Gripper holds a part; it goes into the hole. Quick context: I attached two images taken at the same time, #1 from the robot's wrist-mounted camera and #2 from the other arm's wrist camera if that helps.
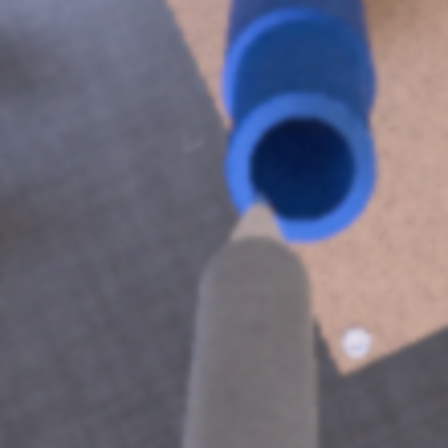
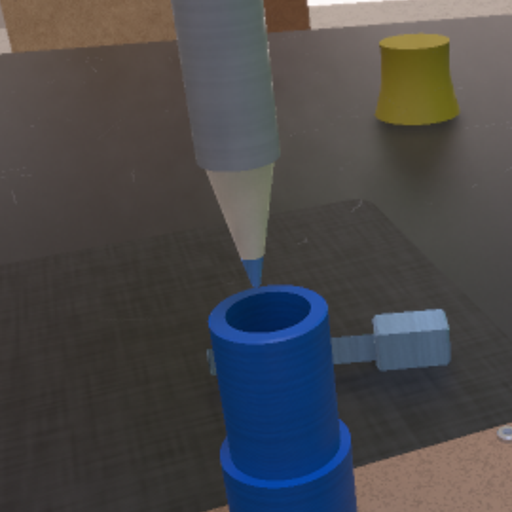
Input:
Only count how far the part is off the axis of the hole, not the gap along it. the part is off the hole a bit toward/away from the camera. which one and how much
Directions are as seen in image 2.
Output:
toward, 5.9 mm
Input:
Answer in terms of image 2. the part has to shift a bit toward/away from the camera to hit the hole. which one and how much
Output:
away, 5.9 mm
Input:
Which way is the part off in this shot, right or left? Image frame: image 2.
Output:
It's off to the left.
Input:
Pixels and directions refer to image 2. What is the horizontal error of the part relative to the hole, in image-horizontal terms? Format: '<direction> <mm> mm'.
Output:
left 1.5 mm
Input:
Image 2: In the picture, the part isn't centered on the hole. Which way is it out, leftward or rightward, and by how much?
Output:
Leftward, 1.5 mm
